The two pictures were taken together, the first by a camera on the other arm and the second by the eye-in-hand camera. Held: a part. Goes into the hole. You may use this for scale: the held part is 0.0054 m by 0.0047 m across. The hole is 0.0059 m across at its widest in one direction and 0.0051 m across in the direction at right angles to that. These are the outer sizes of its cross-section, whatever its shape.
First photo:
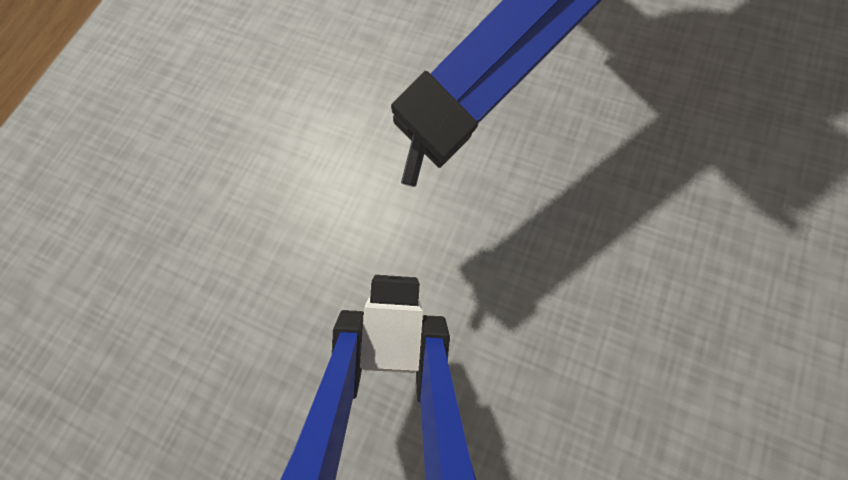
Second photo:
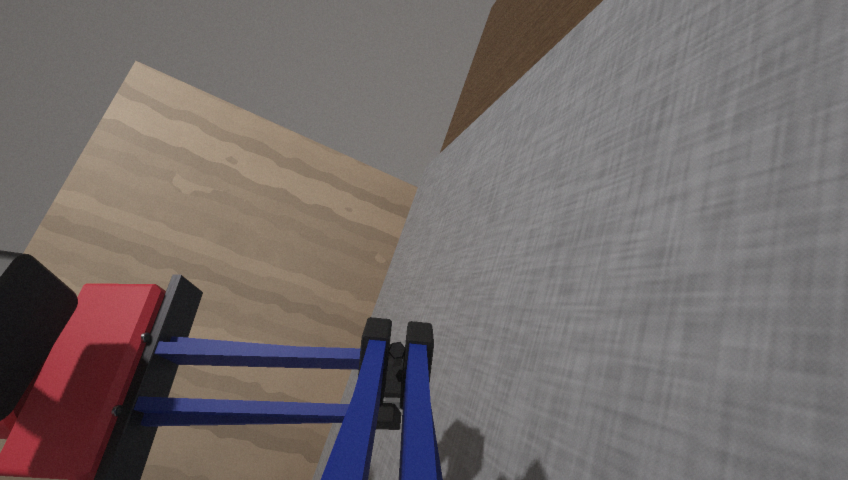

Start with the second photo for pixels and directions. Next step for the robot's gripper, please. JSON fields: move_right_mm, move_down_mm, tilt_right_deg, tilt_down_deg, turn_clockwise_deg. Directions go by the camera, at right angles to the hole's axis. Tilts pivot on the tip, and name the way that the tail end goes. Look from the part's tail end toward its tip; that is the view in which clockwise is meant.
{"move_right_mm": 3.6, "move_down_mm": -1.5, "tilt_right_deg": 1, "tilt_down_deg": -10, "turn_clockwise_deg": 13}
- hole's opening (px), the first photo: (396, 278)
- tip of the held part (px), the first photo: (408, 185)
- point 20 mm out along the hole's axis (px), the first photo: (400, 218)
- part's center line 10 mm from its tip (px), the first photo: (415, 155)
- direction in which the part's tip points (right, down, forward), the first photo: [-0.25, 0.97, 0.01]
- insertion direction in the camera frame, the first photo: [-0.08, 1.00, 0.02]
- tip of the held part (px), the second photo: (395, 359)
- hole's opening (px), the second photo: (402, 375)
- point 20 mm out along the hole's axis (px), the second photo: (404, 363)
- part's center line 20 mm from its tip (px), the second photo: (396, 354)
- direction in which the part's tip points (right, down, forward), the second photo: [-0.07, 0.35, 0.93]
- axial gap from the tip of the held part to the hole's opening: 30.7 mm
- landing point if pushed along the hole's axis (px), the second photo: (393, 379)
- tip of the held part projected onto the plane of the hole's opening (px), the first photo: (401, 279)
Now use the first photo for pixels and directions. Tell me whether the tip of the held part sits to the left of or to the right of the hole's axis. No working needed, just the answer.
right
